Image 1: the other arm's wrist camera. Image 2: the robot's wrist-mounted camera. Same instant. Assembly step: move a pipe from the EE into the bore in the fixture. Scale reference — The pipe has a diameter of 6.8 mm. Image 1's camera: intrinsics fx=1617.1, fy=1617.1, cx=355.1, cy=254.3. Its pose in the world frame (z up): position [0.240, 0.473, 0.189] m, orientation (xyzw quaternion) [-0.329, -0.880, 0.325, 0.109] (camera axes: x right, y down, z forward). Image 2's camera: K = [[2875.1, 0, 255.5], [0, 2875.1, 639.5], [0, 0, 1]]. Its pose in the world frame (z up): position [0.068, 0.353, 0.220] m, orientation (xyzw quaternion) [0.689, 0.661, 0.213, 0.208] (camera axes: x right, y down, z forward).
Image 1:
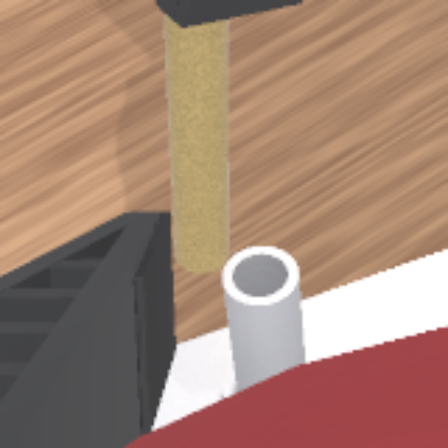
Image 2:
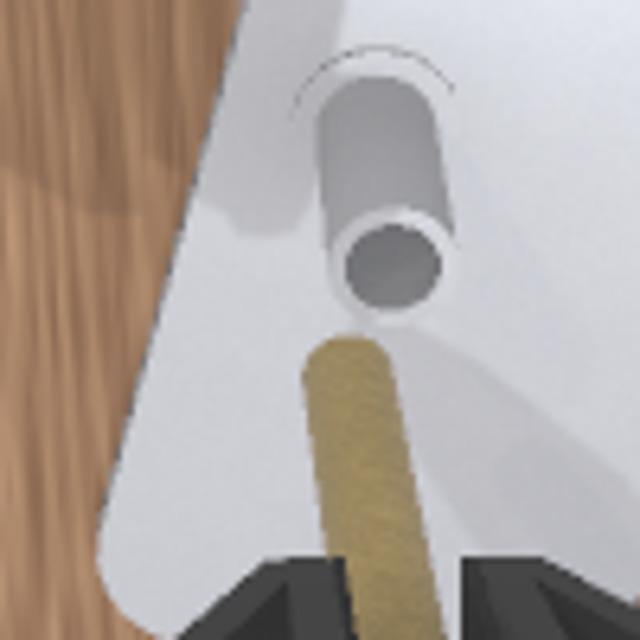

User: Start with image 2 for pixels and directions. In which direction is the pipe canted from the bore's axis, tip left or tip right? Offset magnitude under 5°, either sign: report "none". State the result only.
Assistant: none
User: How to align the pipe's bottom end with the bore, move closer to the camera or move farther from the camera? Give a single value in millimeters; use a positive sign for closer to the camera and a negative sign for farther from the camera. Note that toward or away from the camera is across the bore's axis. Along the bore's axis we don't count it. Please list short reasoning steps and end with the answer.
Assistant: Image 2: tip at [347, 377], bore at [393, 268]
Image 1: tip at [202, 252], bore at [260, 275]
Let g be the gap along the axis, d the offset away from image 2's camera, and s the offset to the right in image 2
s ≈ -4.2 mm
In image 2 it looks 7.5 mm out along the axis: 0.46 g + 0.89 d + 0.02 s = 7.5
In image 1 it looks 3.5 mm out along the axis: 0.64 g - 0.48 d - 0.6 s = 3.5
Solving: g = 5.7 mm, d = 5.6 mm
Final answer: 5.6
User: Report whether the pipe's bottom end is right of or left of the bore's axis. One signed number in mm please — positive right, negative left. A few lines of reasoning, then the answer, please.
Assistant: Tip at [347, 377], bore at [393, 268]
Gap along the axis ≈ 5.8 mm
Pushed straight in, it lands at [344, 339]
Its miss has a component of 55.7 px left
Scale that way ≈ 13.38 px/mm
Offset = 55.7 / 13.38 = 4.2 mm
Final answer: -4.2
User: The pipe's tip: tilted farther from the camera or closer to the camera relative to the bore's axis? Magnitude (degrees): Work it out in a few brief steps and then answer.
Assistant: If it were straight, the pipe would be seen about 30° from end-on
It's seen about 26° from end-on
Its back end leans 30 - 26 = 4° closer to the camera, so its tip points farther from the camera
Final answer: 4° farther
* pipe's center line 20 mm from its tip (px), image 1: [198, 138]
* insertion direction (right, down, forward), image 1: [0.02, 0.64, 0.76]
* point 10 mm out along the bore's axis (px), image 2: [400, 332]
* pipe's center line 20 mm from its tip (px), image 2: [368, 503]
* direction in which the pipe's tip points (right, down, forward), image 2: [-0.04, -0.51, 0.86]
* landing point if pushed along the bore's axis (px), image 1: [206, 281]
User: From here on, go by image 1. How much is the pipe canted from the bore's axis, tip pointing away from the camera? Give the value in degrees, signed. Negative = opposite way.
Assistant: -1
